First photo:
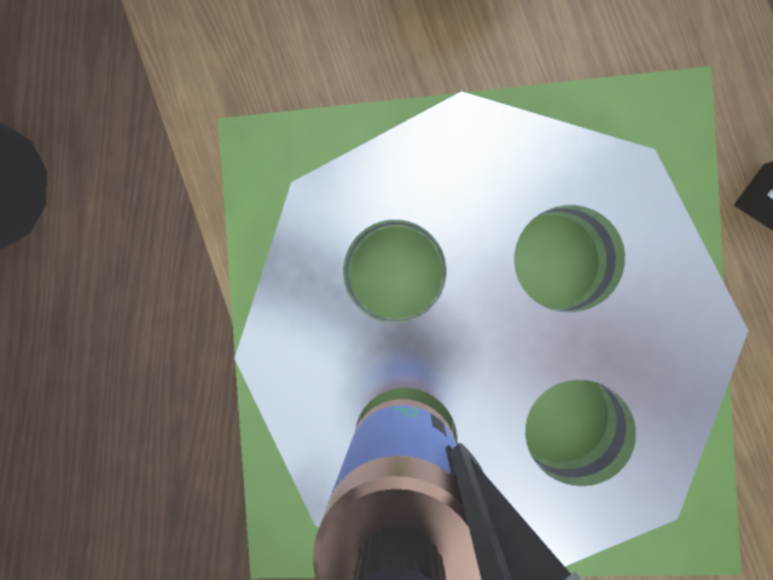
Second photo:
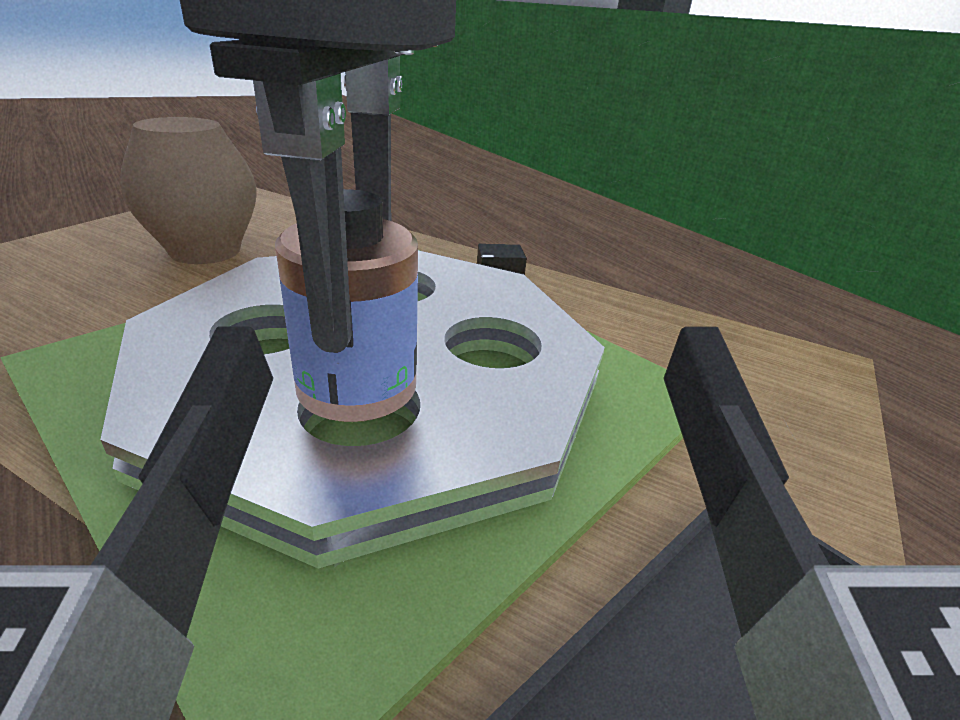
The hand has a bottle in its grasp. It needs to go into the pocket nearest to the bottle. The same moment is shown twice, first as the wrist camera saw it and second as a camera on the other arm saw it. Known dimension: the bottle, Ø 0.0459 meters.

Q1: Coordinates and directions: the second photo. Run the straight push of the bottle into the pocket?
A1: Yes. It's lined up and straight, so push it straight in.
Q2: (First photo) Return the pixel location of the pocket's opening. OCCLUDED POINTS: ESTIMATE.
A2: (405, 439)
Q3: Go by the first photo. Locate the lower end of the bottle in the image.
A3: (403, 449)
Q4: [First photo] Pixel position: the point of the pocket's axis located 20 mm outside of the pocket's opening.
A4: (405, 462)
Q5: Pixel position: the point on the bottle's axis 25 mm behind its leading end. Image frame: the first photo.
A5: (402, 483)
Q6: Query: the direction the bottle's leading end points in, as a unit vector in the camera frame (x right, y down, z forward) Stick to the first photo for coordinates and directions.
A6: [0.07, -0.01, 1.00]
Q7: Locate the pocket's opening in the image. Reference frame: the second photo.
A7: (360, 404)
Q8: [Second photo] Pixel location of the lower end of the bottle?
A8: (357, 387)
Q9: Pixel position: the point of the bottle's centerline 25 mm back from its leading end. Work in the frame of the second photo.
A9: (354, 332)
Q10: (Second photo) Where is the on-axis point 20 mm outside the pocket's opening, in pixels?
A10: (357, 363)
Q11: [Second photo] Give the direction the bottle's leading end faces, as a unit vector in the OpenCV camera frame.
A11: [-0.07, 0.83, 0.55]
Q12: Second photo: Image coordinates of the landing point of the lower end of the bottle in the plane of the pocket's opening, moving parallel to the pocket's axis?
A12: (358, 406)
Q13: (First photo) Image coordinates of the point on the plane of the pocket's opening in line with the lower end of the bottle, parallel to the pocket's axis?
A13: (403, 439)
